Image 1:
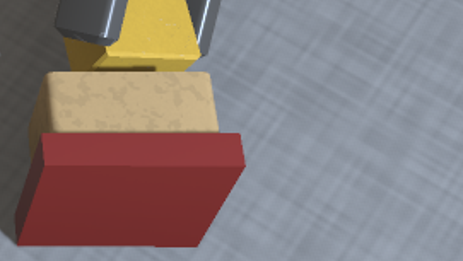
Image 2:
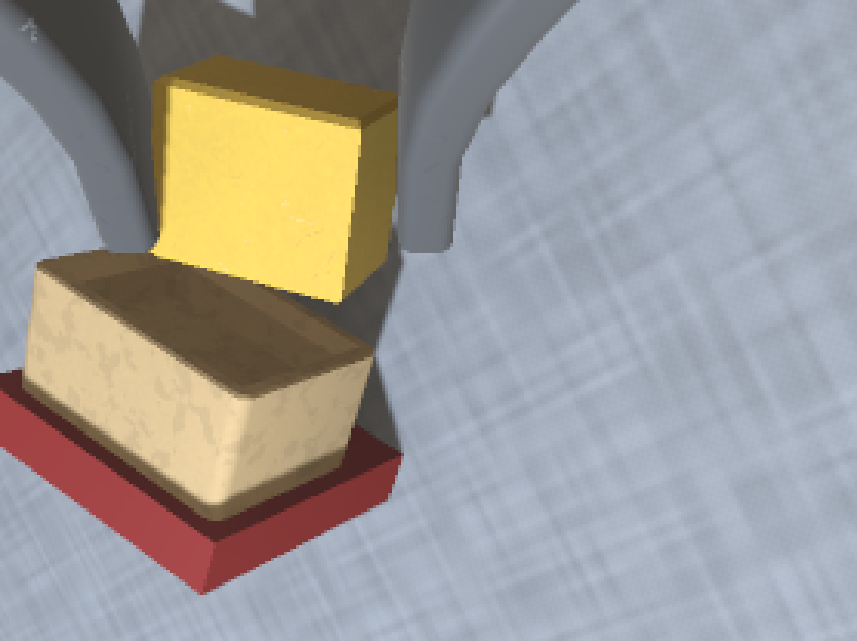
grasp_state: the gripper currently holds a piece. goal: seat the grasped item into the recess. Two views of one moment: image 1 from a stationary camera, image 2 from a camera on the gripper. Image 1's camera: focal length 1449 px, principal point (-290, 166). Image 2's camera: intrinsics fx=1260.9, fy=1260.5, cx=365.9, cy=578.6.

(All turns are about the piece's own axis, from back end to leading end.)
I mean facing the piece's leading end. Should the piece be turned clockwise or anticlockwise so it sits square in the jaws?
Clockwise

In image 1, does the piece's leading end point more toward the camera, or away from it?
Toward

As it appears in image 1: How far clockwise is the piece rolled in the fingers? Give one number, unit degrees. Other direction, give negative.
-20

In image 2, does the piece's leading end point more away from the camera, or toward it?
Away
